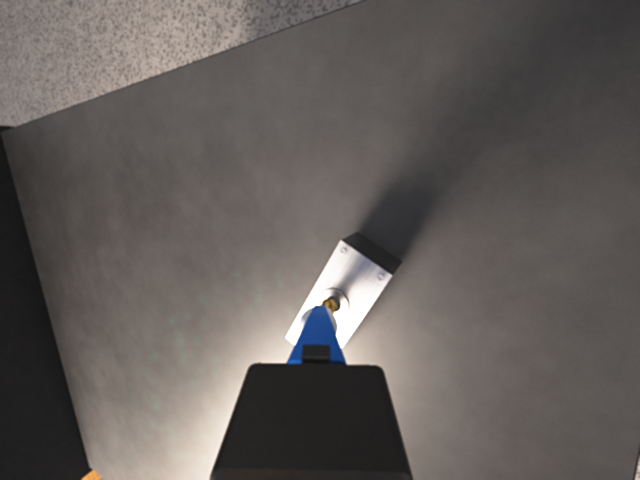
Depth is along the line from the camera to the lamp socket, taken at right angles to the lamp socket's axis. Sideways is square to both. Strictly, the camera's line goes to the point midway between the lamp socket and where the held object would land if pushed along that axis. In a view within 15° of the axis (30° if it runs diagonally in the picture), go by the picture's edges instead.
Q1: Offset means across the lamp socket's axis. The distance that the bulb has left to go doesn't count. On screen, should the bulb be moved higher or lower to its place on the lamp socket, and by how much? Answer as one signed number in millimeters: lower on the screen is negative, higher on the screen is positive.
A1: -2 mm

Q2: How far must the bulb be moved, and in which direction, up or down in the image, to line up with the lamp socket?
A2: 2 mm down

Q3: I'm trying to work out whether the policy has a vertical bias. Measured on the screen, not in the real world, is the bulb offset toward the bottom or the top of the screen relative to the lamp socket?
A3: Top

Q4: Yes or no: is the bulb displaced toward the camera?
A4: No

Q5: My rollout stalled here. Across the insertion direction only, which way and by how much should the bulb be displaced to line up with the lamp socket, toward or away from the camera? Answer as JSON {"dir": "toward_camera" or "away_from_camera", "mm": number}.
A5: {"dir": "toward_camera", "mm": 1}

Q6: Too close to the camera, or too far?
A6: Too far.

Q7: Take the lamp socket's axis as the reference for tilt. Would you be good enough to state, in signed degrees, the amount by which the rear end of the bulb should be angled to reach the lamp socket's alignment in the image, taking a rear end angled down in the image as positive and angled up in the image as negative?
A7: -11°

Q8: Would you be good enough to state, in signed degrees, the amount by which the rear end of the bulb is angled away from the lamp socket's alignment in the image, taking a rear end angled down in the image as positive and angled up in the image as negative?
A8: +11°

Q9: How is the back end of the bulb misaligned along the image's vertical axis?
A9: Tilted down
